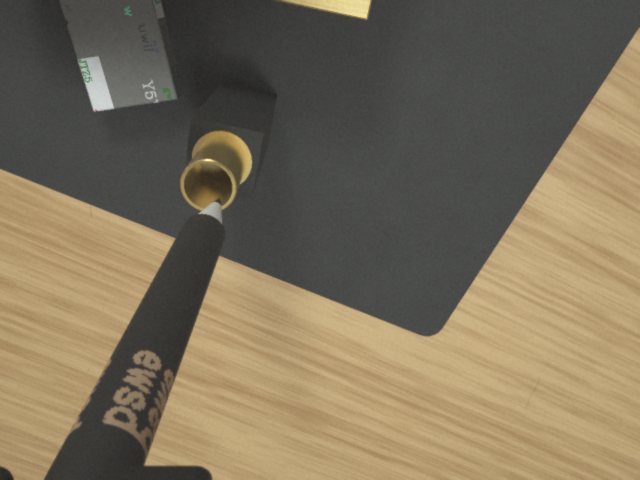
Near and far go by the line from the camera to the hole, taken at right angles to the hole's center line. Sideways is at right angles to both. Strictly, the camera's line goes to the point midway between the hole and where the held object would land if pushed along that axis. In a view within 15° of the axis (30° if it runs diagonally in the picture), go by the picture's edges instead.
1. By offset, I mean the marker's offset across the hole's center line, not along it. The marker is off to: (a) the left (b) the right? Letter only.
b
